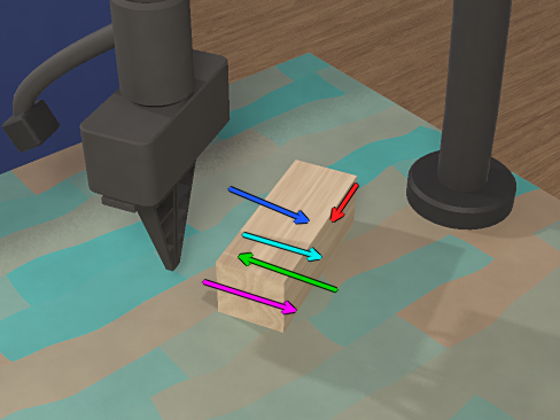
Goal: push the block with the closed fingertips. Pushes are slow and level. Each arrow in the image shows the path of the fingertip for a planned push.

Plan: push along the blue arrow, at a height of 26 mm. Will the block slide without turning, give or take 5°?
No.
